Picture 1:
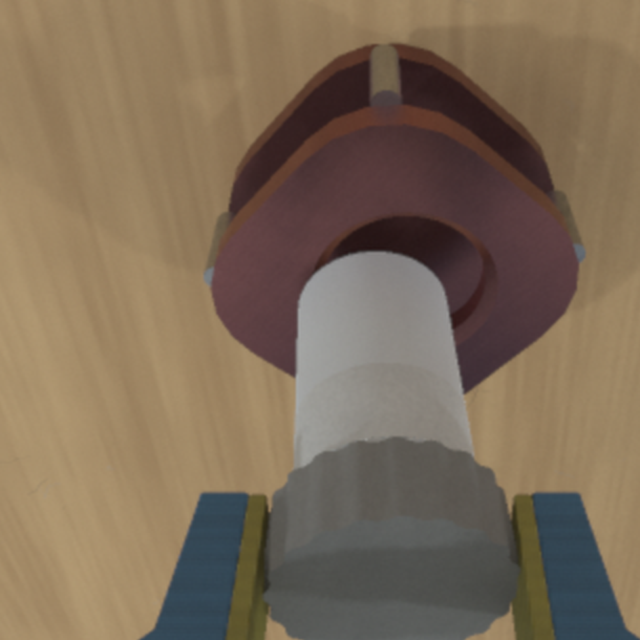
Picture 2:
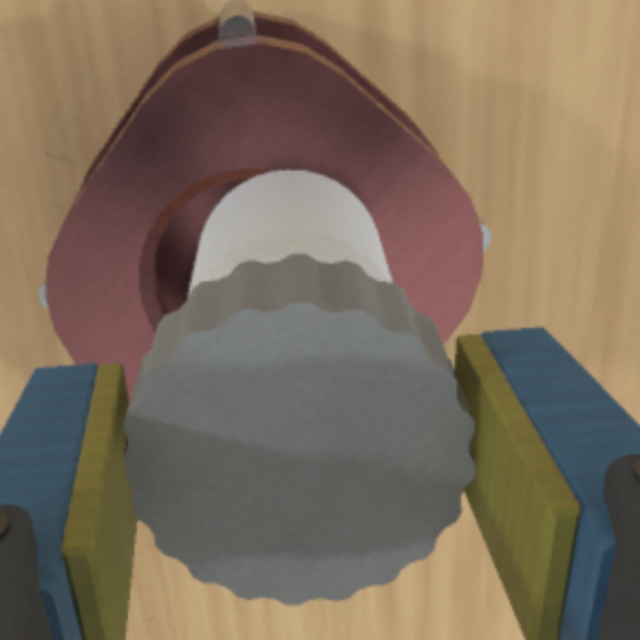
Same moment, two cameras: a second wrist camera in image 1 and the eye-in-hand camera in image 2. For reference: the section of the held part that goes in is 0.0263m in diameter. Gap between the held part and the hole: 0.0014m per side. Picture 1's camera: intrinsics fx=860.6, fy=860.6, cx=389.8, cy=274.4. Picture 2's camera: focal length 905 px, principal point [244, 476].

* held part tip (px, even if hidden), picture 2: [289, 261]
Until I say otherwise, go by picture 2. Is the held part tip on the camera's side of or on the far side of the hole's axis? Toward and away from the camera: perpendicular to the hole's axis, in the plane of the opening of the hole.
camera's side
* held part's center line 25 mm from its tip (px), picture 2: [291, 332]
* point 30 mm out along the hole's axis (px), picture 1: [412, 416]
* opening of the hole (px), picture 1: [404, 290]
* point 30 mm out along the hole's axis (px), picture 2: [255, 378]
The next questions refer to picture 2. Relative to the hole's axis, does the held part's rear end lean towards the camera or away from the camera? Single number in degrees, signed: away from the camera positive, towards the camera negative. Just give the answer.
-1
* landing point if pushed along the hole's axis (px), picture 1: [372, 304]
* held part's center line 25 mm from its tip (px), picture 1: [380, 412]
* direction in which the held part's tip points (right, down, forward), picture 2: [0.03, -0.54, 0.84]
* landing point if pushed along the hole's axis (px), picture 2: [288, 259]
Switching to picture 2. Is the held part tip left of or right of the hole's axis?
right
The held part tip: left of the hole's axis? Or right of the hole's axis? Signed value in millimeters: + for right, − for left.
5.8
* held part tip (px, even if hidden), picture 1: [372, 307]
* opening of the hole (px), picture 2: [250, 283]
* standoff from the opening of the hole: 0.7 mm
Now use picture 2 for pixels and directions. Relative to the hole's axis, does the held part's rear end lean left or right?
left
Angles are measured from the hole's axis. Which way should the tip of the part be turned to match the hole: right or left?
Left
